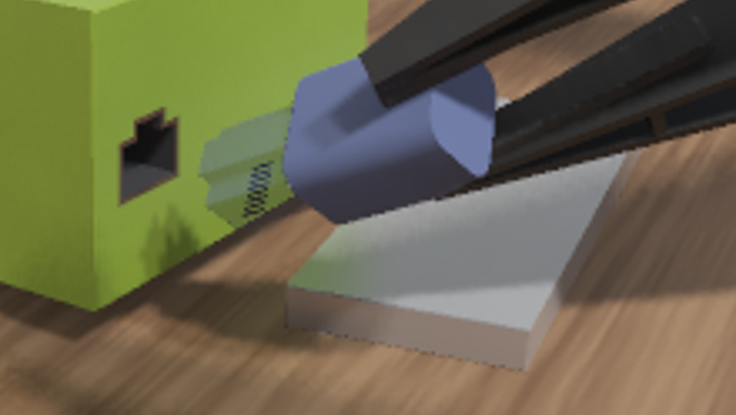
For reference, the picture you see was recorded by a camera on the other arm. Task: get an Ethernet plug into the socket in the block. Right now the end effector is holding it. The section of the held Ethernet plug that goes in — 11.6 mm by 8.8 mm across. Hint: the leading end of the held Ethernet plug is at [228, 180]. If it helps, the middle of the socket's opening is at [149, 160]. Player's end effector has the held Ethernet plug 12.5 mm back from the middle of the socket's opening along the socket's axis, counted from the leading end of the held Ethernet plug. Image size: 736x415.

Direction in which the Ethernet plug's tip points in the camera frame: [-0.69, 0.21, 0.69]
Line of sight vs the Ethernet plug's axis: 52°
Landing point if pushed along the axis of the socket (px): [148, 160]
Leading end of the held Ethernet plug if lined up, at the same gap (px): [228, 180]
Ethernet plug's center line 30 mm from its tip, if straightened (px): [442, 234]

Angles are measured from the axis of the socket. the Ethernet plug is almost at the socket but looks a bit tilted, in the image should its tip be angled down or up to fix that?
its tip should be angled up.

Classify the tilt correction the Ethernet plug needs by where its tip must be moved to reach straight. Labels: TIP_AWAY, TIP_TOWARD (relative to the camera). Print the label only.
TIP_TOWARD

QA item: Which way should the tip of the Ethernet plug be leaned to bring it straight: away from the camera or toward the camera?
The tip should be leaned 13° toward the camera.

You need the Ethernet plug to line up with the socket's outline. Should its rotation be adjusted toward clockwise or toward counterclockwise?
It should be adjusted toward clockwise.
